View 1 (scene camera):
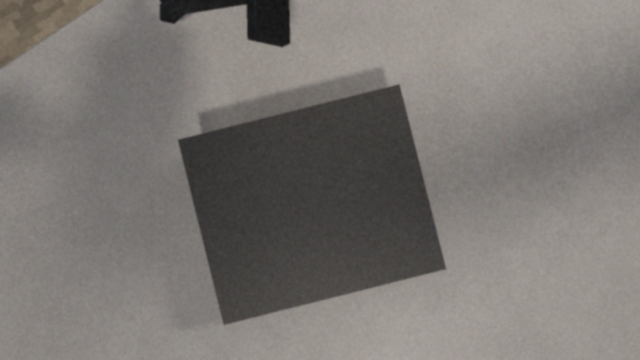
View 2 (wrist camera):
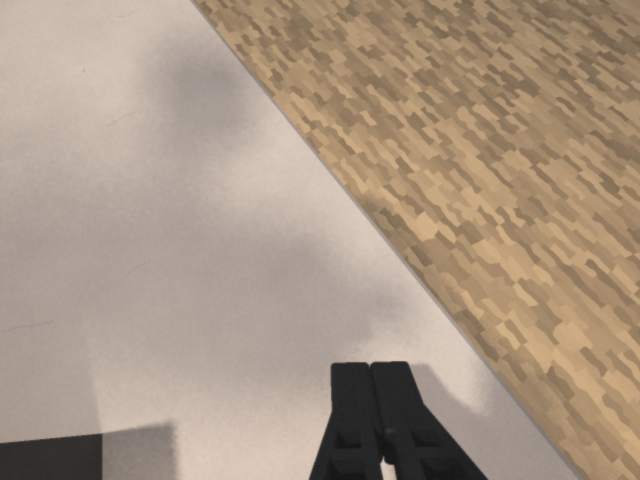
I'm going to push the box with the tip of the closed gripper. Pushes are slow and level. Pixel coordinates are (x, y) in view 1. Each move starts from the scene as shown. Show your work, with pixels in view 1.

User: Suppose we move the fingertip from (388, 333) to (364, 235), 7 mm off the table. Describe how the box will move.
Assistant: Center of mass: (312, 202)
Looking along the push, its line passes 22 mm right of the center of mass.
Pushing on the right turns it counterclockwise.
Answer: It slides, and turns counterclockwise by about 15° (seen from above).

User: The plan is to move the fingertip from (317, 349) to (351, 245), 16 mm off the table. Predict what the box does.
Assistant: Center of mass: (312, 202)
Looking along the push, its line passes 26 mm right of the center of mass.
Pushing on the right turns it counterclockwise.
Answer: It slides, and turns counterclockwise by about 15° (seen from above).
